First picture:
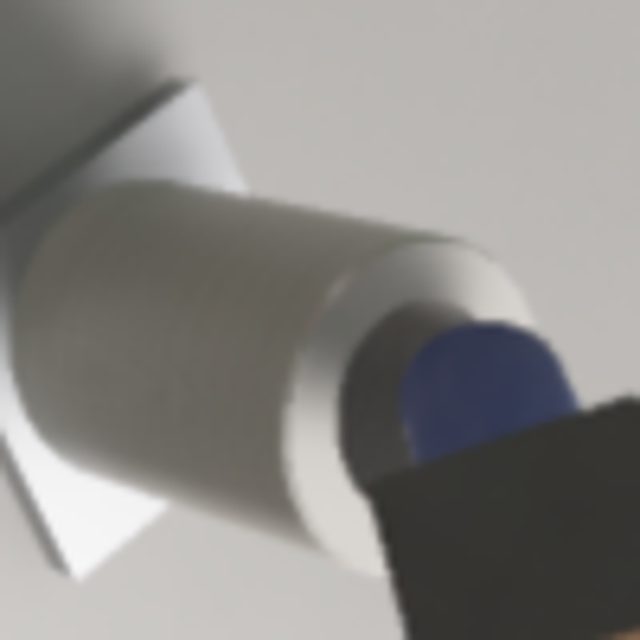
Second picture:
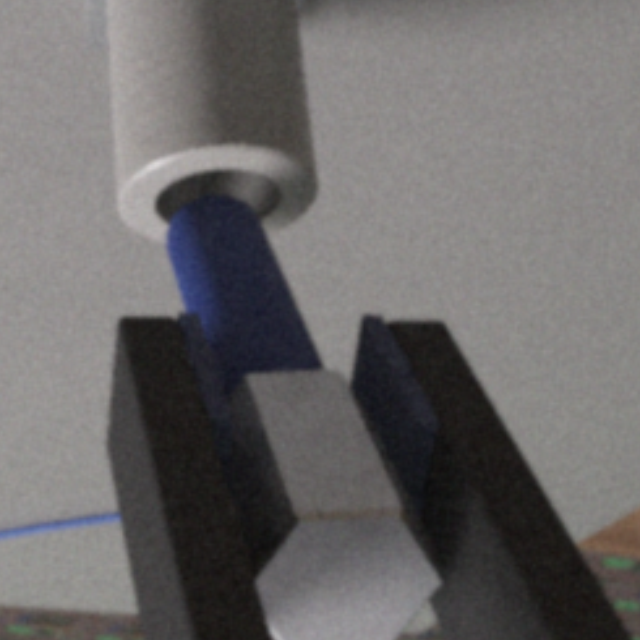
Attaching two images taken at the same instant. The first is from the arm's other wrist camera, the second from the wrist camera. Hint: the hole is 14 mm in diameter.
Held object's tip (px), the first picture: (483, 398)
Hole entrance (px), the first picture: (420, 407)
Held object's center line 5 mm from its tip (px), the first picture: (497, 434)
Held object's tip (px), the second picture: (214, 238)
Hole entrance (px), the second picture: (217, 201)
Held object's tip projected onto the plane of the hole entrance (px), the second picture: (211, 213)
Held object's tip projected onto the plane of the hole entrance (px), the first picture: (449, 388)
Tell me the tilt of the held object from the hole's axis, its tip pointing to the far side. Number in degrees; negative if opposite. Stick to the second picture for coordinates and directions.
34
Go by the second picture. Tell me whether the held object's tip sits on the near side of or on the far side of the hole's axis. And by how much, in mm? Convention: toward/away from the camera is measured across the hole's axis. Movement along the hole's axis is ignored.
2.5 mm to the far side
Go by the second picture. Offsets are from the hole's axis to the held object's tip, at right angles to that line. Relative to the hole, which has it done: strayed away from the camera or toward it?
away
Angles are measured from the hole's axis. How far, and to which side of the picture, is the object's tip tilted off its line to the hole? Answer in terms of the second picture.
7° to the left
